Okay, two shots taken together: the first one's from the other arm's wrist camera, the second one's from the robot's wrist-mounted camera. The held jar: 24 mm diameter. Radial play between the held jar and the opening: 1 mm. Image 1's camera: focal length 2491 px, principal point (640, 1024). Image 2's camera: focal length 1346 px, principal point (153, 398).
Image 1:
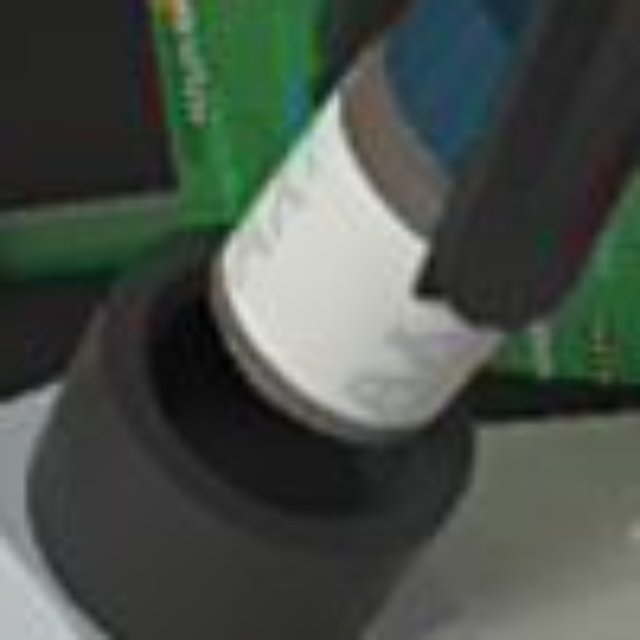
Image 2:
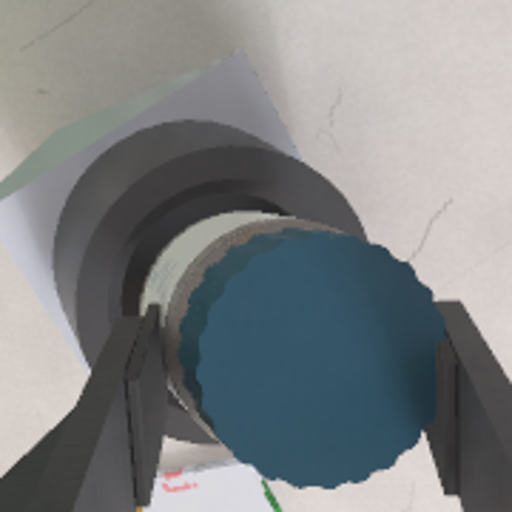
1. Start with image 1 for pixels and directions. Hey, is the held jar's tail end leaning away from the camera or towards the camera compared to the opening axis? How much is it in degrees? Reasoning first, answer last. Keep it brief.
If it were straight, the held jar would be seen about 45° from end-on
It's seen about 53° from end-on
Its tail end leans 53 - 45 = 8° away from the camera, so its leading end points towards the camera
Final answer: away, 8°
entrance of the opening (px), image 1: (294, 386)
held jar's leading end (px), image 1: (315, 350)
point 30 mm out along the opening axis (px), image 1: (423, 175)
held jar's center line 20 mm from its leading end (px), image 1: (430, 206)
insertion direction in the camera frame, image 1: [-0.47, 0.40, 0.79]
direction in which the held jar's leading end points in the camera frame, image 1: [-0.59, 0.45, 0.67]
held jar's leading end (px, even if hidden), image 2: (237, 312)
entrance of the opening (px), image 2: (228, 300)
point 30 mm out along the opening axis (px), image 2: (296, 374)
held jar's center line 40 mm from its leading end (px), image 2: (316, 359)
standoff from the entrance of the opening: 5.4 mm
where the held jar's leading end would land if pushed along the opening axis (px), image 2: (227, 300)
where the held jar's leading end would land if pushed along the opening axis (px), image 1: (294, 384)

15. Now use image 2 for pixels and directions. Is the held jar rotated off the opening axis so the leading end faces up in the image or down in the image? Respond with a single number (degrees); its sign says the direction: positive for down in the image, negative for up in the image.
9

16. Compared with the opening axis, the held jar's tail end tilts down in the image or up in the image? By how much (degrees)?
up, 9°
